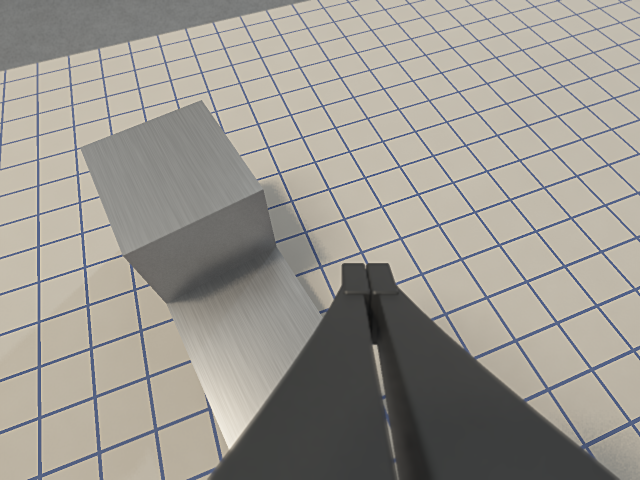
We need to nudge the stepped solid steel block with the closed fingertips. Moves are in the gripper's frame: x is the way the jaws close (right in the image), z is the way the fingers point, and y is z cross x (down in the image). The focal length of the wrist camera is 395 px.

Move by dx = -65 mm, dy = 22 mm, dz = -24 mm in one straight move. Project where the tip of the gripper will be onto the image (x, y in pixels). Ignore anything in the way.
[123, 401]

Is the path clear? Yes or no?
Yes
